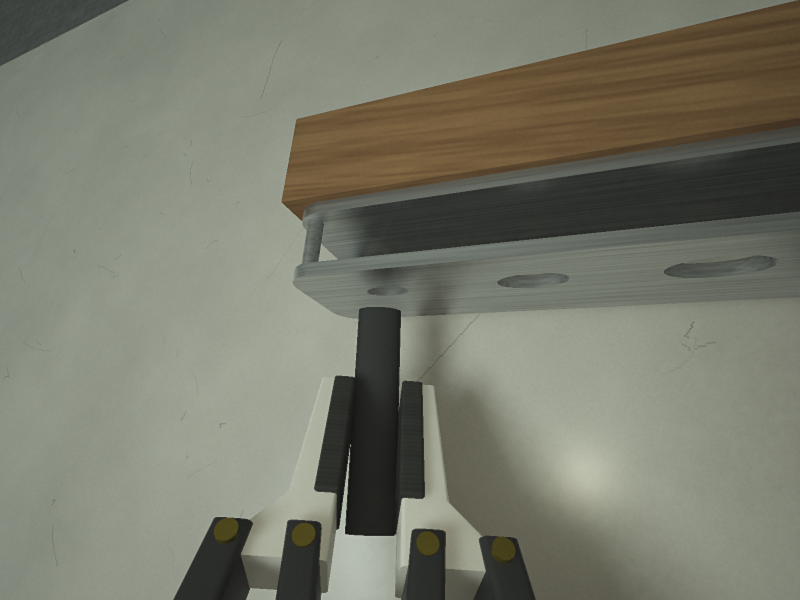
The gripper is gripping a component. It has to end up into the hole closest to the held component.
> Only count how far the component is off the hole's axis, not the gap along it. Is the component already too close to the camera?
No
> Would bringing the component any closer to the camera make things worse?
No
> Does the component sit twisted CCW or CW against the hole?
It sits twisted 24° CW.
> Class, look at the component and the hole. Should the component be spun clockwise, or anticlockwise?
anticlockwise
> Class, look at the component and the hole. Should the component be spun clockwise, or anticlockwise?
anticlockwise
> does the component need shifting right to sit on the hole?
yes
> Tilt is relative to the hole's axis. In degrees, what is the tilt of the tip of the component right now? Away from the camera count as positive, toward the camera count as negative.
+2°
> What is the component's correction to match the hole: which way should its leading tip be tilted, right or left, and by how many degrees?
Right, 2 degrees
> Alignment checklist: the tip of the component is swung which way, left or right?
left
